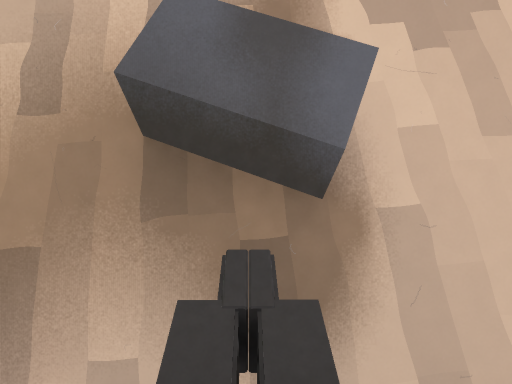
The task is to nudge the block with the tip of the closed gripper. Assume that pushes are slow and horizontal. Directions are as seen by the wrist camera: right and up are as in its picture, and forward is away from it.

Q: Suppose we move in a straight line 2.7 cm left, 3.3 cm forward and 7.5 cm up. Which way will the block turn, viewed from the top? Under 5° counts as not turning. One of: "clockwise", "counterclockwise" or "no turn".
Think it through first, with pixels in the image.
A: The push goes from [248, 278] to [188, 91].
In the image, it goes mostly up.
The center of mass is at [249, 96]. Projected to the push's height, it's at [249, 78].
The push's line passes left of the center of mass.
Pushing up, left of the center of mass, turns it clockwise.
Answer: clockwise

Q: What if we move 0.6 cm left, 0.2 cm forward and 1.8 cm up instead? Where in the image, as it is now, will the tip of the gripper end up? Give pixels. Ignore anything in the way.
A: [232, 227]

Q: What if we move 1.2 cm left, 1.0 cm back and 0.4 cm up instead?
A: [212, 273]

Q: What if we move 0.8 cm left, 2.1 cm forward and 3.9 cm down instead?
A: [230, 361]

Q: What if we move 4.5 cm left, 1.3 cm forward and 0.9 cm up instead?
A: [132, 247]

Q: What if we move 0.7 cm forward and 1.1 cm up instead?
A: [248, 244]

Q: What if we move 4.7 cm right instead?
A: [381, 278]

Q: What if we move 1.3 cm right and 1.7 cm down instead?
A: [283, 325]
